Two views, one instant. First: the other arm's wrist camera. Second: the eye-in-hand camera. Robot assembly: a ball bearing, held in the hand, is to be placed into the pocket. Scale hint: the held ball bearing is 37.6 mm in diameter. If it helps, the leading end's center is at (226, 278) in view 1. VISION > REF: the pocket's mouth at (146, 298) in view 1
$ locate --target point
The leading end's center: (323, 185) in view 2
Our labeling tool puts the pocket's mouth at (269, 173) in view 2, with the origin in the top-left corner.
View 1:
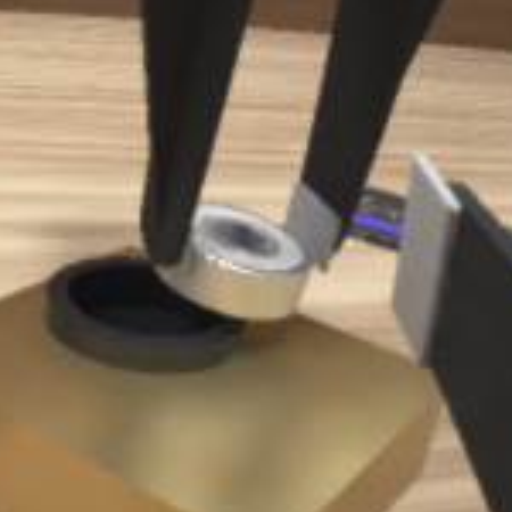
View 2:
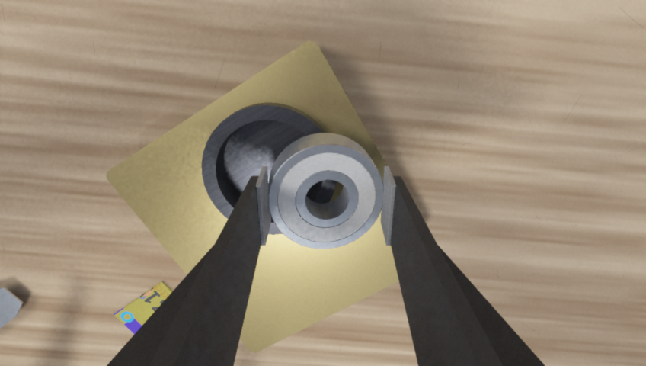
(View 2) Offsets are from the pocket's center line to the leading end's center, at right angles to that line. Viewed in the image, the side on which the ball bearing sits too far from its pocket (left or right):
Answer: Right
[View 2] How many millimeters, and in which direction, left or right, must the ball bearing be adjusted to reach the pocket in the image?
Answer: 19 mm, left
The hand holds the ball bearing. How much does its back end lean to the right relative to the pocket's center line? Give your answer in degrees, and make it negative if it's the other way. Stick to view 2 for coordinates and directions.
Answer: 8
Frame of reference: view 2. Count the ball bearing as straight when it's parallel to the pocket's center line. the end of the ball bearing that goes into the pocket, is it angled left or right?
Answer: left
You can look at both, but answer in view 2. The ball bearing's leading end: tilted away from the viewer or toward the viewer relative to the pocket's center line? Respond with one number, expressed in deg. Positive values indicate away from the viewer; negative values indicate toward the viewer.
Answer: -3
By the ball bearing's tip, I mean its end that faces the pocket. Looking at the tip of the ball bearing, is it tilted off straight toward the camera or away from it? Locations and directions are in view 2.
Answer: Toward
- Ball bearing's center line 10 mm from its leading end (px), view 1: (238, 242)
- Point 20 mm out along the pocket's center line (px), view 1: (158, 221)
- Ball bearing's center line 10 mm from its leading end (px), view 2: (326, 197)
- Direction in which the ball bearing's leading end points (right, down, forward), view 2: [-0.12, -0.41, 0.91]
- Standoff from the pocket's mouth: 5 mm
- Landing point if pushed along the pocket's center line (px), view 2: (323, 180)
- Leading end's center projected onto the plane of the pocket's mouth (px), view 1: (222, 298)
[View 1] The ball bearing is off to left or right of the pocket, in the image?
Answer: Right
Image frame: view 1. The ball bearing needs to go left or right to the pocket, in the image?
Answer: Left
